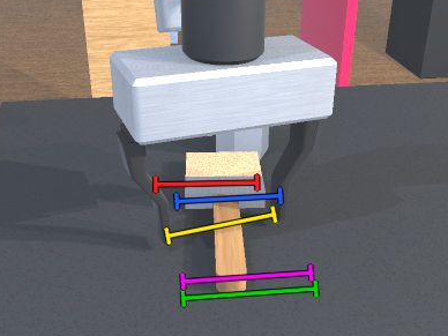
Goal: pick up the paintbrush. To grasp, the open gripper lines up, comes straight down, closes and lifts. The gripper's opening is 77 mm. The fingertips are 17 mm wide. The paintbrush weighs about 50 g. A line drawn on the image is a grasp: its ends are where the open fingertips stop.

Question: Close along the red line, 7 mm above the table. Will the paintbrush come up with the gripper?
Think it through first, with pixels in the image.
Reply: Open fingertips: (155, 184) and (257, 182)
Way in: a finger hits the paintbrush at (260, 181).
Answer: No.
